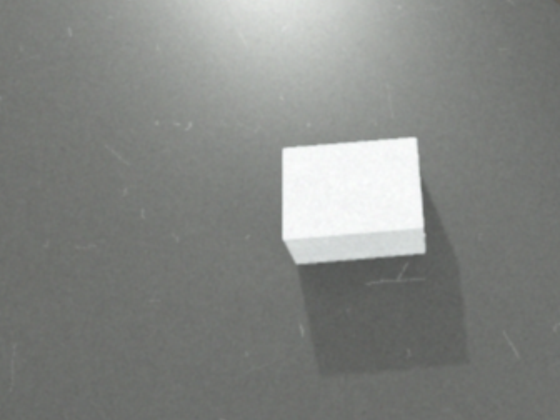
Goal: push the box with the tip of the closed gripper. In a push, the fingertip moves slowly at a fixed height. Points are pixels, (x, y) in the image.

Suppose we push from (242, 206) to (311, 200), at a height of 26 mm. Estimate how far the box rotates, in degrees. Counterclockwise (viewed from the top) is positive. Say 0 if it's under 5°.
0
